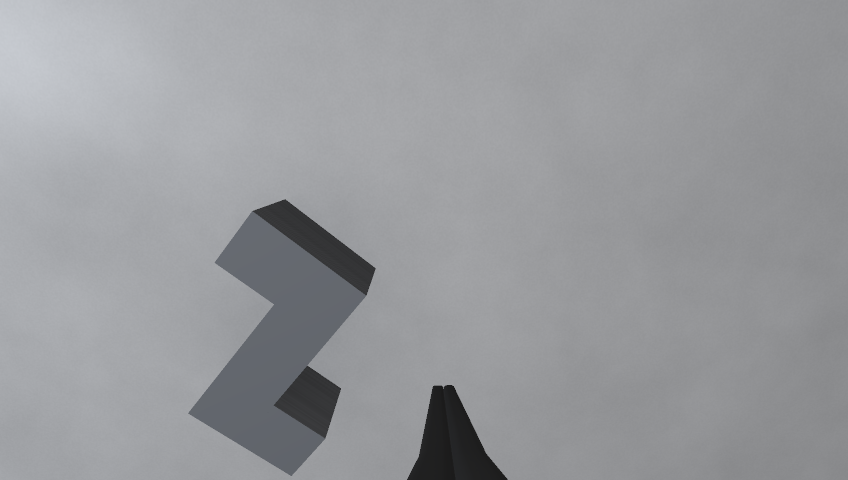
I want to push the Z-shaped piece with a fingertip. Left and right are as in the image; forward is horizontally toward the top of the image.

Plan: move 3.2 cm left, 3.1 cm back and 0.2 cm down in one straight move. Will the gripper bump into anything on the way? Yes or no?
No
